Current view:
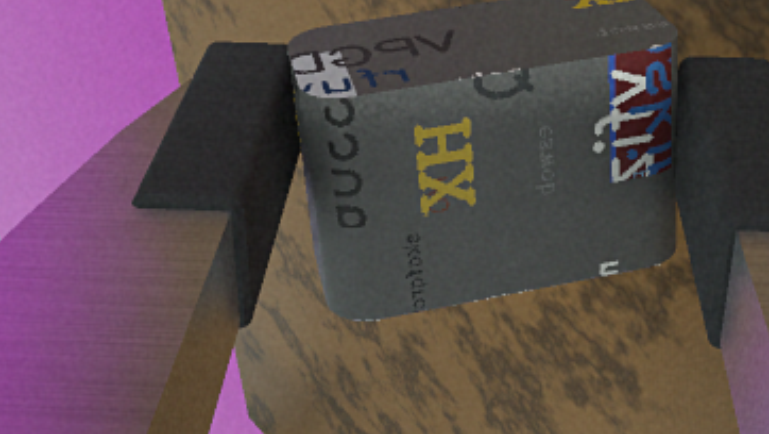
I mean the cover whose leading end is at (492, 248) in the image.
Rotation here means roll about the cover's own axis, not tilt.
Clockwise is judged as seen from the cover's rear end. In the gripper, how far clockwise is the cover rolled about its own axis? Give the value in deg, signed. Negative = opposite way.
-16

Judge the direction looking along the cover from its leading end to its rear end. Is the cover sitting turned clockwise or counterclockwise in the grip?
Clockwise

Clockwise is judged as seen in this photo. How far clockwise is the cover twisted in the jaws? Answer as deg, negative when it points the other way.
-16
